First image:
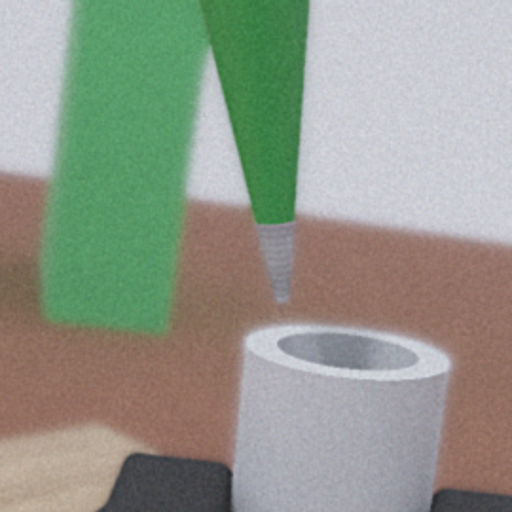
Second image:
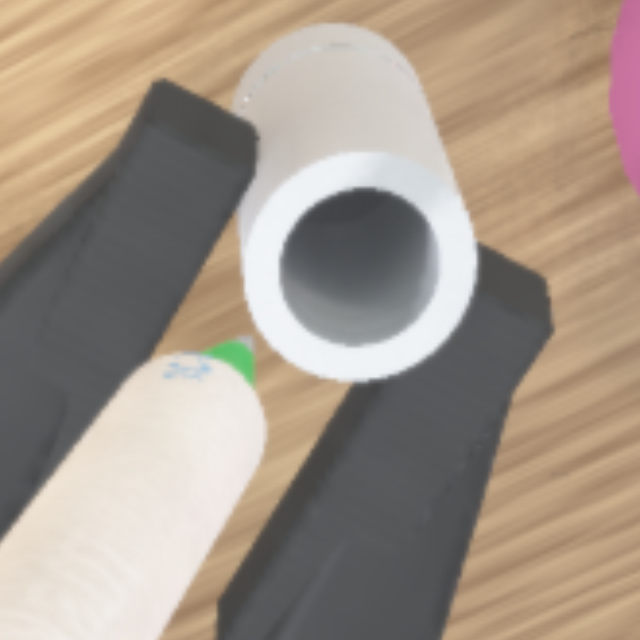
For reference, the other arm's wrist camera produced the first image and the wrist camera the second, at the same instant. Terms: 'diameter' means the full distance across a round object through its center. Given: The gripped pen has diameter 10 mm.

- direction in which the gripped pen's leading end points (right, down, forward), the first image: [0.08, 0.92, 0.38]

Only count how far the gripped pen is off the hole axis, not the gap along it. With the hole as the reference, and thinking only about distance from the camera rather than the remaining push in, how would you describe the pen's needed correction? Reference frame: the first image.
Further from the camera
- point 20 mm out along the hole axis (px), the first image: (378, 87)
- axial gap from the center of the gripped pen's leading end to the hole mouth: 0.0049 m

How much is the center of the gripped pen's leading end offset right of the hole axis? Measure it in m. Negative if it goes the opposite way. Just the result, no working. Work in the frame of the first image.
-0.0053

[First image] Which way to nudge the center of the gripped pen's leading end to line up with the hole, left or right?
right
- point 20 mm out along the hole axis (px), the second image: (377, 347)
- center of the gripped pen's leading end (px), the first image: (282, 301)

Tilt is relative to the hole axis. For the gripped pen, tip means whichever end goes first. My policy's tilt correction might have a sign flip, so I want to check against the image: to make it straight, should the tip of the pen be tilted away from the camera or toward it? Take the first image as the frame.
The tip should be tilted toward the camera.

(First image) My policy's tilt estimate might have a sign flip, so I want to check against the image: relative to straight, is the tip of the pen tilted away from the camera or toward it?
The tip is tilted away from the camera.

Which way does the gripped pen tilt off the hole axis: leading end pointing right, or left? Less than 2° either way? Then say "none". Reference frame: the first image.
right
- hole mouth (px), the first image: (347, 350)
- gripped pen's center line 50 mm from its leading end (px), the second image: (105, 552)
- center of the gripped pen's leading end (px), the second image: (246, 342)
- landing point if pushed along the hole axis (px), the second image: (244, 323)
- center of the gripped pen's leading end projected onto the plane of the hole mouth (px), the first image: (275, 366)
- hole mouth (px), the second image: (359, 268)
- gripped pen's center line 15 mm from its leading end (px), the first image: (263, 90)
